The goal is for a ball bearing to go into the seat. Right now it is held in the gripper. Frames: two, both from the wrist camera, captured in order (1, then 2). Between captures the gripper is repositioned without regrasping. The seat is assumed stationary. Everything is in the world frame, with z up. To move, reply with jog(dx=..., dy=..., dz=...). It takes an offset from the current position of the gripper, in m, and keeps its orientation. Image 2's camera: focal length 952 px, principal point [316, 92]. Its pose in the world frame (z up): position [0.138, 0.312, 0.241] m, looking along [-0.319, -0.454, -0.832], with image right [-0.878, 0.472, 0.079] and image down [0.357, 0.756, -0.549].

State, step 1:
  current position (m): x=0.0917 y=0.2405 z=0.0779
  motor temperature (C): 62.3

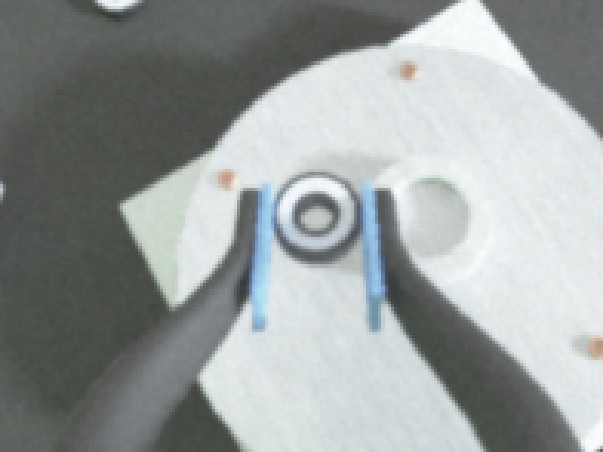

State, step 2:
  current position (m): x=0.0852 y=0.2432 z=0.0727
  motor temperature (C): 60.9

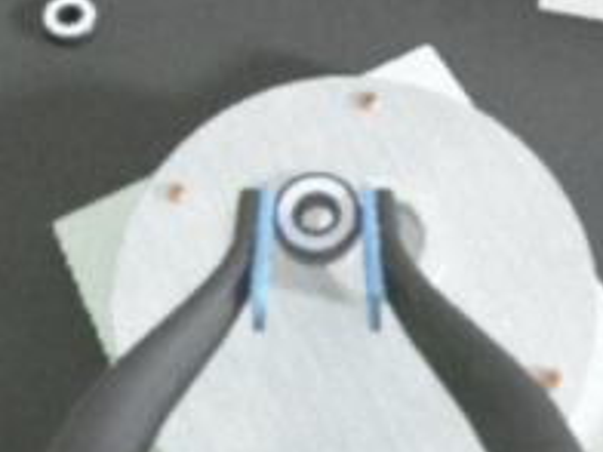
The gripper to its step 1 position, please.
jog(dx=0.0065, dy=-0.0027, dz=0.0052)
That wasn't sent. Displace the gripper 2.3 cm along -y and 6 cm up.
jog(dx=0.0000, dy=-0.0230, dz=0.0600)
